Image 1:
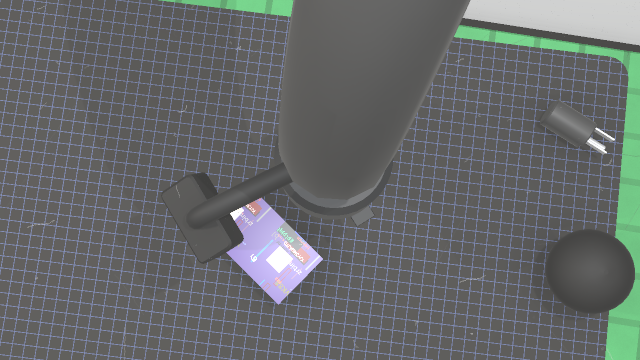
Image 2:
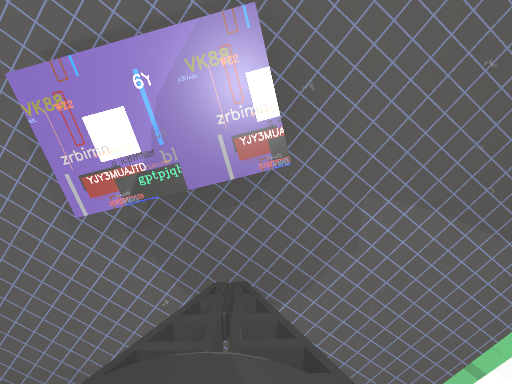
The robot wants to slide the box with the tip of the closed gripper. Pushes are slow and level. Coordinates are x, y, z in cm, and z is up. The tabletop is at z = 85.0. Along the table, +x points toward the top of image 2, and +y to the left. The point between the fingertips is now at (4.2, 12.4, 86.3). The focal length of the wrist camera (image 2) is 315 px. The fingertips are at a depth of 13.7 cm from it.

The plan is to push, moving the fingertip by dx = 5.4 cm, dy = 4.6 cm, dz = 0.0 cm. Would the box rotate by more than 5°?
Yes.
